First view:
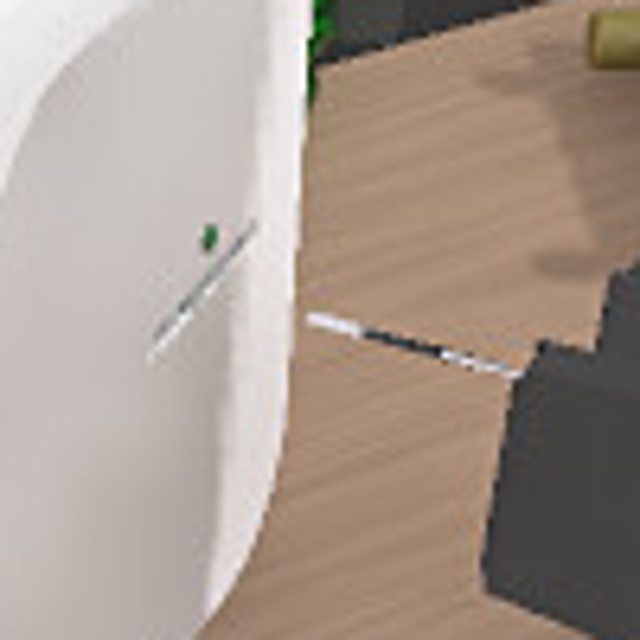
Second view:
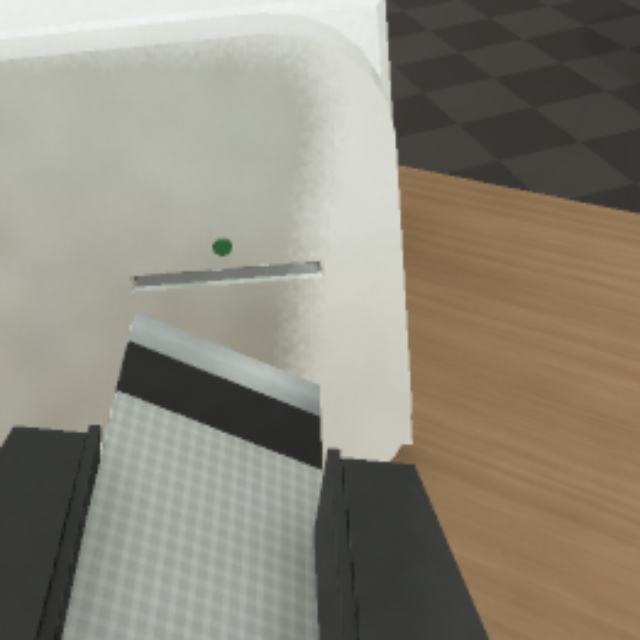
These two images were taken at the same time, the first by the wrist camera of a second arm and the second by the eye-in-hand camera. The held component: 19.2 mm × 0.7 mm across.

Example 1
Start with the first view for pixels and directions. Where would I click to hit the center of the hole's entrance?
[205, 286]
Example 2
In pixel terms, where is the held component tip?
[348, 327]
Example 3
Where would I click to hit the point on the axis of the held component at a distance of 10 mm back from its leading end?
[477, 363]
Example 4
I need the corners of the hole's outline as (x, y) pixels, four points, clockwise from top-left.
[258, 218], [257, 235], [149, 359], [150, 341]
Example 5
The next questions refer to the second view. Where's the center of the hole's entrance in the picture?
[226, 276]
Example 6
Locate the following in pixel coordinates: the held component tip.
[227, 351]
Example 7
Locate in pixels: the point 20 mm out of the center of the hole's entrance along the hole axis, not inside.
[217, 416]
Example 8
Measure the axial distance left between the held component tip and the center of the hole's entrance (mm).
11 mm
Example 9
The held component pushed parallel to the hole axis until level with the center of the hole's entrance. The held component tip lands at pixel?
[231, 281]
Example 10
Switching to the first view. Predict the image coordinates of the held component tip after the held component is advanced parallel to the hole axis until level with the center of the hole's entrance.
[207, 292]
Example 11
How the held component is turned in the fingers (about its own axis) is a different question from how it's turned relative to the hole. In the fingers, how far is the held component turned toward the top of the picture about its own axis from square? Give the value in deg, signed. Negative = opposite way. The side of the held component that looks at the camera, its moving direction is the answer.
19
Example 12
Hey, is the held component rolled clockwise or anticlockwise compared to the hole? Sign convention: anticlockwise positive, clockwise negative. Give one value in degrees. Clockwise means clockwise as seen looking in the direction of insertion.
-31
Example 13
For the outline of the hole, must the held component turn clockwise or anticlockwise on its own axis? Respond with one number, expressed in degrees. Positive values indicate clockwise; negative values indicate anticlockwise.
-31
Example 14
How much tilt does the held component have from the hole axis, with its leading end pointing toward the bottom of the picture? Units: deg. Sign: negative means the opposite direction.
-2
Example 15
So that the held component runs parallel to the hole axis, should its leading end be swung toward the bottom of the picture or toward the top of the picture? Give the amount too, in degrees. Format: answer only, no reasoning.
down, 2 degrees
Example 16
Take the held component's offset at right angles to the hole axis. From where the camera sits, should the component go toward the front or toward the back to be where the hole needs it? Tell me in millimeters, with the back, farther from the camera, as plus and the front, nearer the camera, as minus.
-1 mm
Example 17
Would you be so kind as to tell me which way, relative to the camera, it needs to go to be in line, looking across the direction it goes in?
Toward the camera
